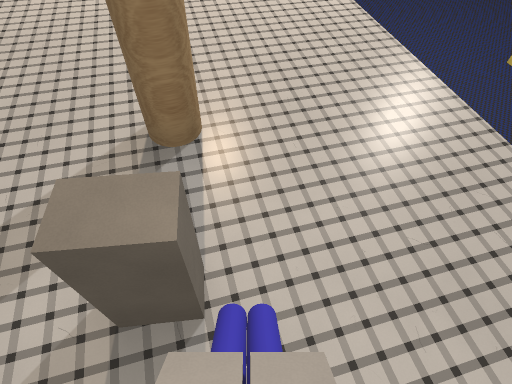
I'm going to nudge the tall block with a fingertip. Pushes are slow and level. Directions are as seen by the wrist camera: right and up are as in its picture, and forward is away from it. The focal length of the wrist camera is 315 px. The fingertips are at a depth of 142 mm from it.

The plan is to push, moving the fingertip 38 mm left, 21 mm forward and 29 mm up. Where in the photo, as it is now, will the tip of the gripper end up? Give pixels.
(173, 253)

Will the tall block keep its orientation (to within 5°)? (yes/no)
no

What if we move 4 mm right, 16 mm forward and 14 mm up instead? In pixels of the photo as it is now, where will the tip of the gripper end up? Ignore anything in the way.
(255, 284)

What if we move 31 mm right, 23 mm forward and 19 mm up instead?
(306, 270)

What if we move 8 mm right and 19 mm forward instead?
(263, 309)
